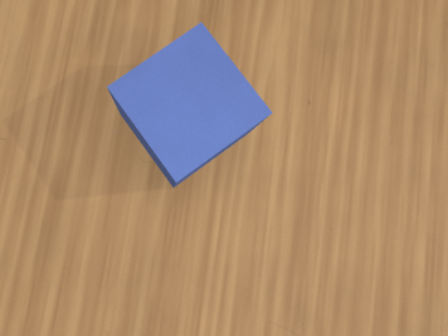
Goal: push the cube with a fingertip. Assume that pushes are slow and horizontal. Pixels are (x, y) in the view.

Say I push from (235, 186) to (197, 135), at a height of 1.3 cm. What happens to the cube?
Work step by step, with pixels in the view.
In the view, it goes mostly up.
The center of mass is at (186, 113). Projected to the push's height, it's at (184, 118).
The push's line passes through the center of mass.
Pushing up, through the center of mass, slides it with almost no turn.
Answer: It slides along with almost no turn.
